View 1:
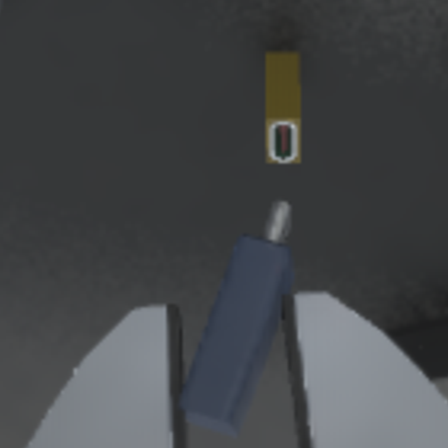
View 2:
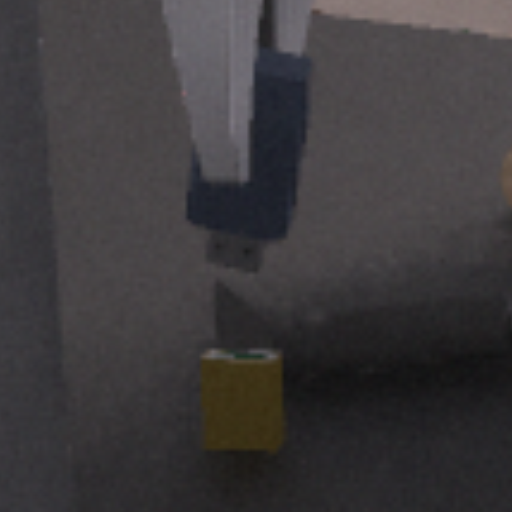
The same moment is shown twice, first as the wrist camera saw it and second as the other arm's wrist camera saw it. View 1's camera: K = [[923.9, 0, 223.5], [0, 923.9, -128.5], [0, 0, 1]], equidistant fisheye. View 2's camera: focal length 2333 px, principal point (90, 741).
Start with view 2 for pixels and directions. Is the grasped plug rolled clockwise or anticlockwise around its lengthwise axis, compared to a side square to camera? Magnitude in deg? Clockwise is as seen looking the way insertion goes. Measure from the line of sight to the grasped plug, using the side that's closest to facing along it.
Can't tell exactly from this view: somewhere between 15.0 degrees clockwise and 24.0 degrees anticlockwise. A closer look or another angle would help.
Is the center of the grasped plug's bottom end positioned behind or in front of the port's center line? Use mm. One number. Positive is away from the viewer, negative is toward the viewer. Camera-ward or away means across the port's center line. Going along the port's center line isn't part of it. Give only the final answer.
0
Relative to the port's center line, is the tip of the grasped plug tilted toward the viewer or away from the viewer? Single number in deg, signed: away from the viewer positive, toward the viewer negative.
19.7
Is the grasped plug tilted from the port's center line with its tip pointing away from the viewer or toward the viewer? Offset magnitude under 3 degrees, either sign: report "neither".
away
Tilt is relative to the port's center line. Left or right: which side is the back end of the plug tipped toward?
Right
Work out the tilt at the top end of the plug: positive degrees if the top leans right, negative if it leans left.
+7.9°
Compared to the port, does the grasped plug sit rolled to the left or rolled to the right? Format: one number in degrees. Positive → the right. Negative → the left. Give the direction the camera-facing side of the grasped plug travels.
0.0
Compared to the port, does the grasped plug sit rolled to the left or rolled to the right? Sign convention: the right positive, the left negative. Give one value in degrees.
0.0
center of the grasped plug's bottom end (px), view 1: (283, 210)
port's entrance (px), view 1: (283, 142)
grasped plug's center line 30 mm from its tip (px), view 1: (213, 410)
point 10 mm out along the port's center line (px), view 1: (283, 196)
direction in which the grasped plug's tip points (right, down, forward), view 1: [0.32, -0.71, 0.62]
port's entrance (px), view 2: (241, 355)
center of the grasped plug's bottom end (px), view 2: (232, 264)
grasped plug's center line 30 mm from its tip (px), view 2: (258, 72)
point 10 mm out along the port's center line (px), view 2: (240, 287)
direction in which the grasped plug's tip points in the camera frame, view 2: [-0.07, 0.71, 0.70]
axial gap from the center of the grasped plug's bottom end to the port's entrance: 13 mm
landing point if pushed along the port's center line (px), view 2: (235, 355)
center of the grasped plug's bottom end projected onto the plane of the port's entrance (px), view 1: (283, 138)
